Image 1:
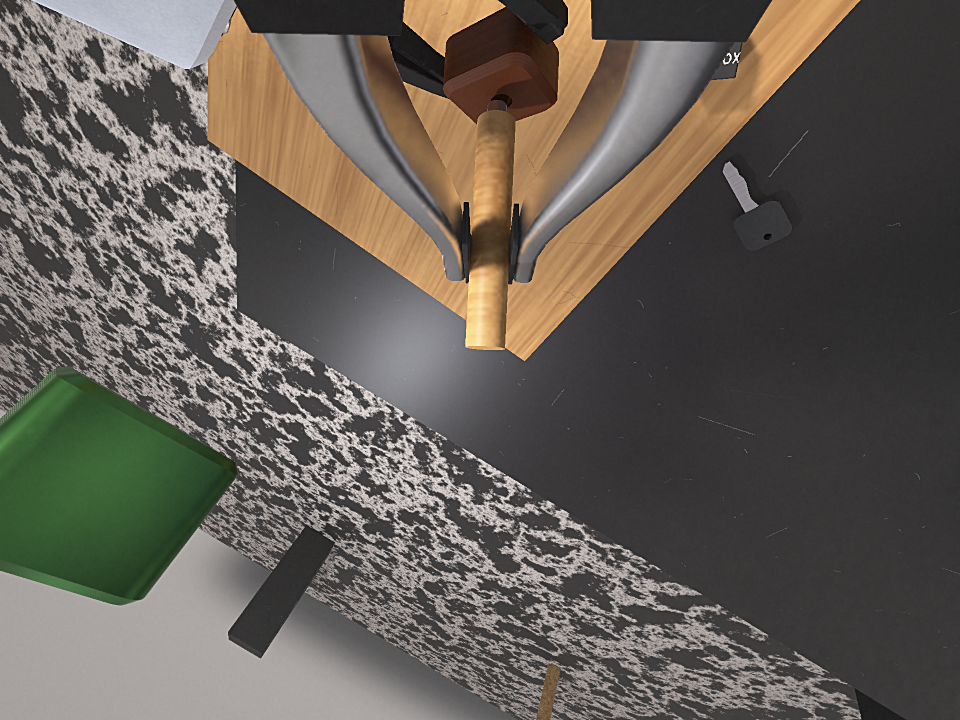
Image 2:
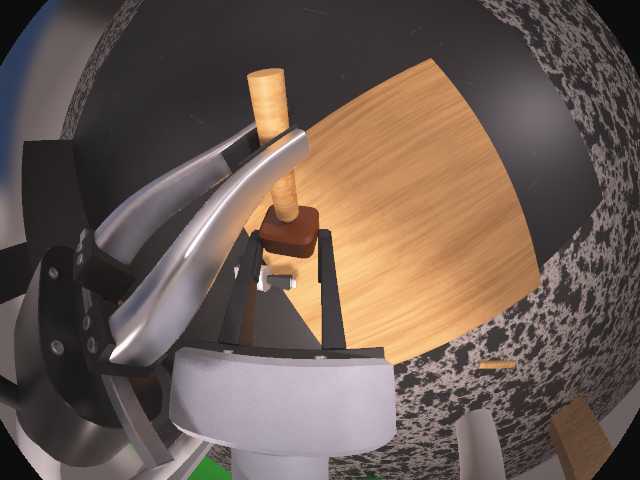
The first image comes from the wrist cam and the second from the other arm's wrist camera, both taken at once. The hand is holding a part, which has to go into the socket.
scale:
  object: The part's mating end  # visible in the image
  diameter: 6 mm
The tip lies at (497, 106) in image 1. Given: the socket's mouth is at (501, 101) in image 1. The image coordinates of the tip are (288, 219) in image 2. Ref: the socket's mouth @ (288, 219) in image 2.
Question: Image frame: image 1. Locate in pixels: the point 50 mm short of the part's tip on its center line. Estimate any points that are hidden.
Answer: (489, 267)
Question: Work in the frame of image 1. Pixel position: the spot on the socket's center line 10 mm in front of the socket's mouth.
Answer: (500, 132)
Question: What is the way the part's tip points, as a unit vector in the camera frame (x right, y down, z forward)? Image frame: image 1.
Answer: [0.05, -1.00, 0.06]
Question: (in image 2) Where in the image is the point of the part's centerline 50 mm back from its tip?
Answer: (274, 134)
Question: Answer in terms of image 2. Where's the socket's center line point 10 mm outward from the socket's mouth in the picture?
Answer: (285, 206)
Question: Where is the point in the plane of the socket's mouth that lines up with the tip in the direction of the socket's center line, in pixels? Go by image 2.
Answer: (288, 221)
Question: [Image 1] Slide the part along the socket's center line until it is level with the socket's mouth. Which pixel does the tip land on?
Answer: (497, 100)
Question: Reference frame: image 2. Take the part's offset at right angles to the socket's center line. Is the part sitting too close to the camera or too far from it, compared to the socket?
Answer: Too close
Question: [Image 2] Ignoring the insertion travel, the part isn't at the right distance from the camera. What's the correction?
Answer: Move it farther from the camera.
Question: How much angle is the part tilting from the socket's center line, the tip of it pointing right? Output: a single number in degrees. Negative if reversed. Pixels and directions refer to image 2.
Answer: 0
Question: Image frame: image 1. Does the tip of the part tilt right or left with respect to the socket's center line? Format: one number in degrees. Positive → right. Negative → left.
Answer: 0
